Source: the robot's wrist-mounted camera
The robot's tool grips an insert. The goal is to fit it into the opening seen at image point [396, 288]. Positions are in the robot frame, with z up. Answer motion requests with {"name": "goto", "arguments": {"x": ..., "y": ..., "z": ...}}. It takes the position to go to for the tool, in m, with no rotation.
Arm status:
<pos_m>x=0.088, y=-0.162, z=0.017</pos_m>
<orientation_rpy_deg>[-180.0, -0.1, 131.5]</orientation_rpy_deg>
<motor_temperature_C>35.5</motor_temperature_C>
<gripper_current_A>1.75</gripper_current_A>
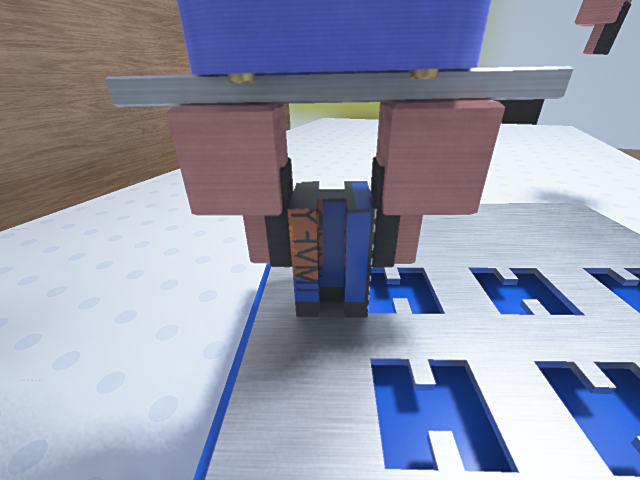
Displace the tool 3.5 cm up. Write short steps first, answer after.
Now at x=0.088, y=-0.162, z=0.017
Move by x=0.000, y=0.000, z=0.035
x: 0.088 + 0.000 = 0.088
y: -0.162 + 0.000 = -0.162
z: 0.017 + 0.035 = 0.052
Answer: {"name": "goto", "arguments": {"x": 0.088, "y": -0.162, "z": 0.052}}
